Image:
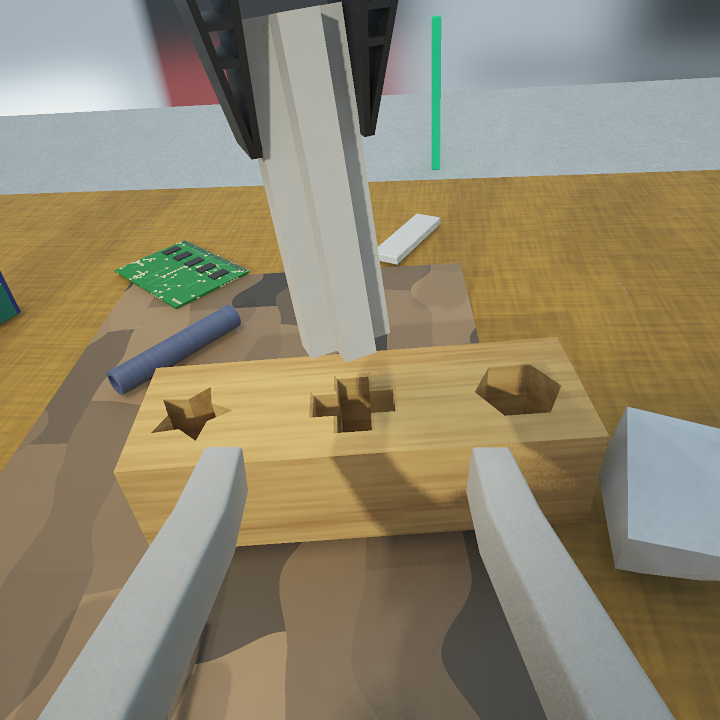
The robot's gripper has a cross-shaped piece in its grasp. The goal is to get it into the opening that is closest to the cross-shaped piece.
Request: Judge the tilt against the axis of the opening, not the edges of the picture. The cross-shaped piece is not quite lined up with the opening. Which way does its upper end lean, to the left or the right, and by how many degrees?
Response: To the left, 4.2°
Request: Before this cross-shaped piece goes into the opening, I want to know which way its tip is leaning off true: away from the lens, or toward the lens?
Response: Toward the lens
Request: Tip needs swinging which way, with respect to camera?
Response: Away from the camera.
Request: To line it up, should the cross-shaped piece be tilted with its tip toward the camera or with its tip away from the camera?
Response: Tilt it 5.9° with its tip away from the camera.
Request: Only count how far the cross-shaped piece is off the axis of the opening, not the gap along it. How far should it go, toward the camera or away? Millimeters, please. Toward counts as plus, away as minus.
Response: +1 mm
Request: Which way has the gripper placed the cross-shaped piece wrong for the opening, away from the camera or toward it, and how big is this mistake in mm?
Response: Away from the camera, 1 mm.
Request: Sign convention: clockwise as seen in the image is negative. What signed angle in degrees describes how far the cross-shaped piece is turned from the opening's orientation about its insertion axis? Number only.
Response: 20.6
